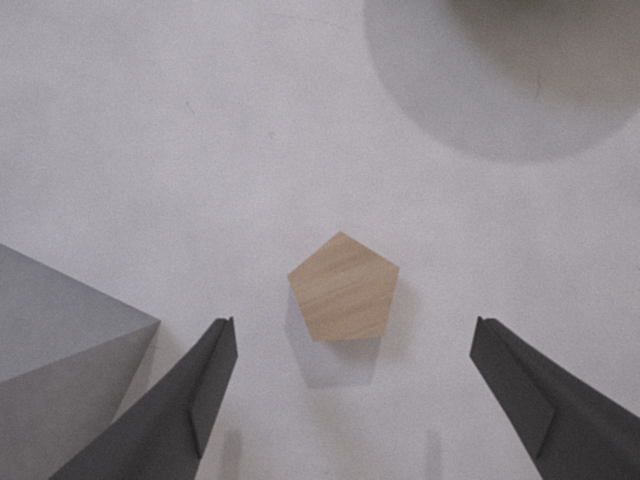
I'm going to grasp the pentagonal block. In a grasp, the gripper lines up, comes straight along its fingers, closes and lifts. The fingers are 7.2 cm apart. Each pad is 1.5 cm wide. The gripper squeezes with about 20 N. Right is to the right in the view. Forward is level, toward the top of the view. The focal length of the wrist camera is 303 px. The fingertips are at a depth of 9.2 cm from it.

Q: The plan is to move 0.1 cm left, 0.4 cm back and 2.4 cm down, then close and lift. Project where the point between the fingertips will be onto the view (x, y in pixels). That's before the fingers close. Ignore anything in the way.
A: [344, 332]

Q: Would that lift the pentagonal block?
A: Yes
